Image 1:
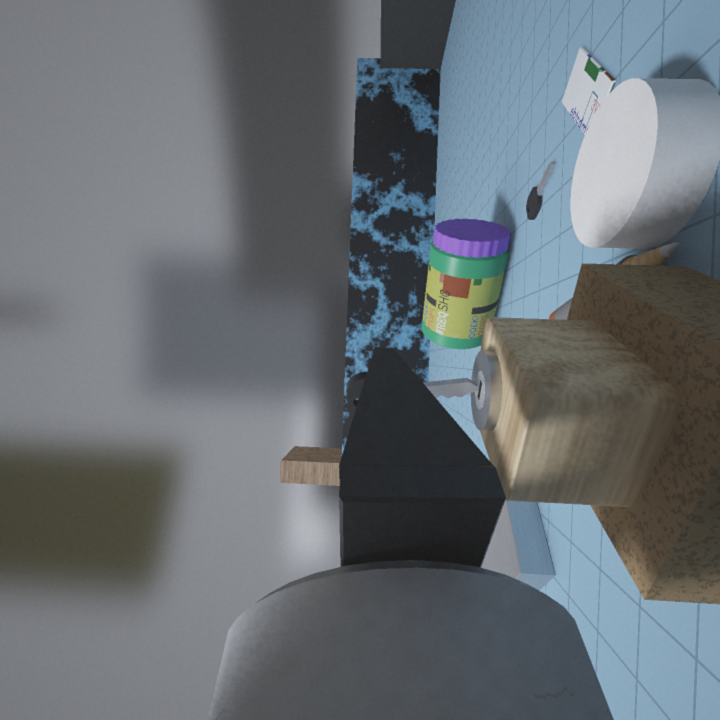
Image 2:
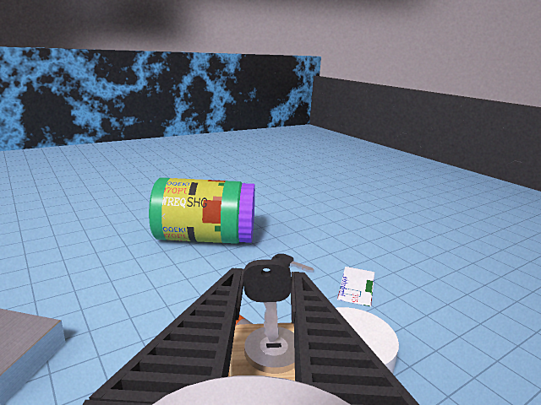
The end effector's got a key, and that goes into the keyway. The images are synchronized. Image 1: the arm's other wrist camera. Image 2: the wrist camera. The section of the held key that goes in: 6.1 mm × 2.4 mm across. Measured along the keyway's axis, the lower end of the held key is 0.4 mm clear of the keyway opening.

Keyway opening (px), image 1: (479, 390)
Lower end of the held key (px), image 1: (476, 386)
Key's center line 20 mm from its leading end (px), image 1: (414, 392)
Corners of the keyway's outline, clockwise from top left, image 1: (480, 379), (482, 383), (479, 400), (477, 396)
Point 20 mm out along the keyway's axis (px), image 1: (416, 387)
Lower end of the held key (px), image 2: (271, 339)
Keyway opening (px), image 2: (273, 345)
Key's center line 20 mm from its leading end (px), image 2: (269, 305)
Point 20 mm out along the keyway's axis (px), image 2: (276, 306)
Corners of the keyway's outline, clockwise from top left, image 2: (266, 343), (280, 342), (281, 347), (266, 348)
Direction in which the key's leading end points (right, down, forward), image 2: [0.06, 0.88, 0.47]
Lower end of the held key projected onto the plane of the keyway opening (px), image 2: (271, 340)
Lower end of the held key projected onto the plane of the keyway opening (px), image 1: (477, 386)
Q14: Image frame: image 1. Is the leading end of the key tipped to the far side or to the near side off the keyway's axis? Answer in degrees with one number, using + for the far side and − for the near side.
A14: 1
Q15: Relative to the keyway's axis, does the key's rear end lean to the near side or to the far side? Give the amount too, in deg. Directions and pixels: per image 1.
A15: 1 degree to the near side
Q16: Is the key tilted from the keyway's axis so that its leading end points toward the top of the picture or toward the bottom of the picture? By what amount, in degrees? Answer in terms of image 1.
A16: 8 degrees up
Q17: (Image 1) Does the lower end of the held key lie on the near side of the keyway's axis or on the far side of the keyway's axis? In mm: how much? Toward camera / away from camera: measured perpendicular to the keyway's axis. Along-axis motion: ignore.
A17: 3 mm to the far side
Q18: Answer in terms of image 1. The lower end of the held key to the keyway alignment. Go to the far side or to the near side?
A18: Near side
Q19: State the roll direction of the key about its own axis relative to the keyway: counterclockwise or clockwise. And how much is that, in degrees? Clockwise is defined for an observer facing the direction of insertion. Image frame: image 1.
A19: 8 degrees clockwise
